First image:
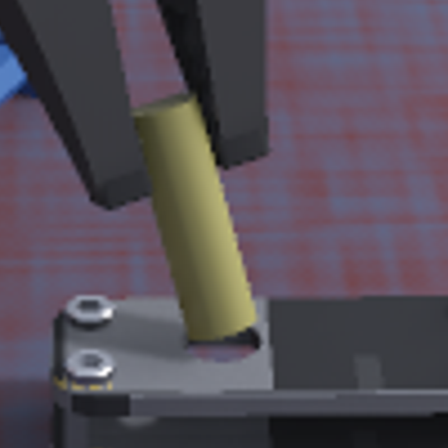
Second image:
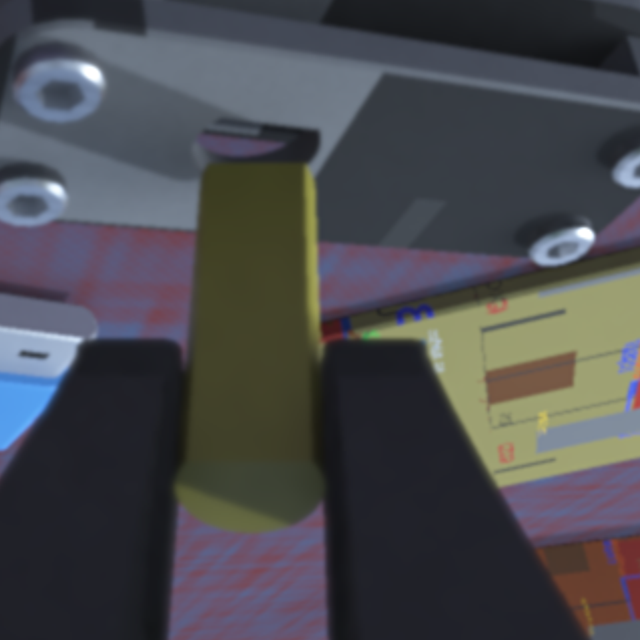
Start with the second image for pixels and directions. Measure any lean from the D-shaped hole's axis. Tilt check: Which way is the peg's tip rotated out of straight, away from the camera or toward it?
The tip is rotated 20° away from the camera.
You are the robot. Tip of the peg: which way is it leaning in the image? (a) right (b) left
a
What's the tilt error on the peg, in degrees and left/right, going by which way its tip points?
7° right
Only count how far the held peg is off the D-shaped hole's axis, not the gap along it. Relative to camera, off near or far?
Far
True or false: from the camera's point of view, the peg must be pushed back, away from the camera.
False
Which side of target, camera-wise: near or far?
Far.
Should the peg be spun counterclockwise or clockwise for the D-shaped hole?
Clockwise
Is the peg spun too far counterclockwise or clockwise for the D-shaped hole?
Counterclockwise
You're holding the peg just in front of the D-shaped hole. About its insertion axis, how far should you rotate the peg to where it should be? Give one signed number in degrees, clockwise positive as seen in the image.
+20°
